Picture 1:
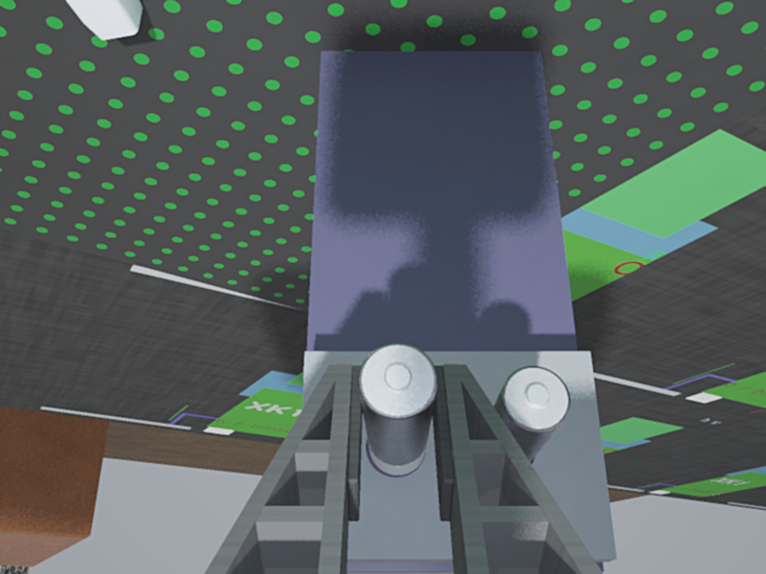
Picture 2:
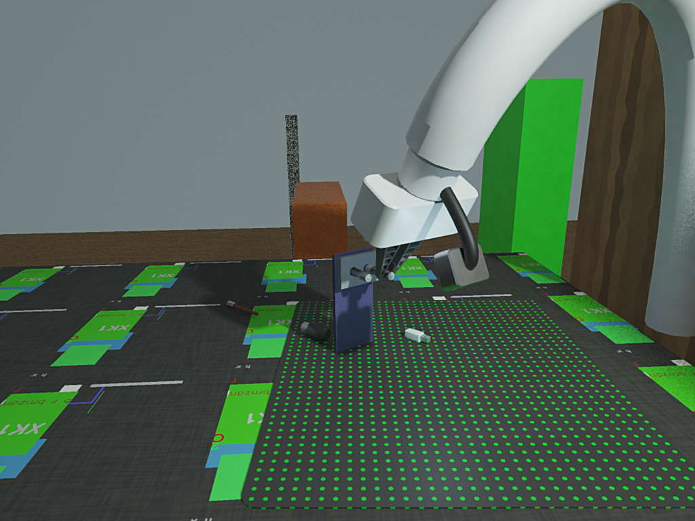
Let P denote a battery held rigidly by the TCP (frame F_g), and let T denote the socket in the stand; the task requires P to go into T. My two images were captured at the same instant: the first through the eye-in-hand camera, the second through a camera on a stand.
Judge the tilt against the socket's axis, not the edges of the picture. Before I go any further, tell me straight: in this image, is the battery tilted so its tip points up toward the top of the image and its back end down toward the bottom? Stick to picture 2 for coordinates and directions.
No
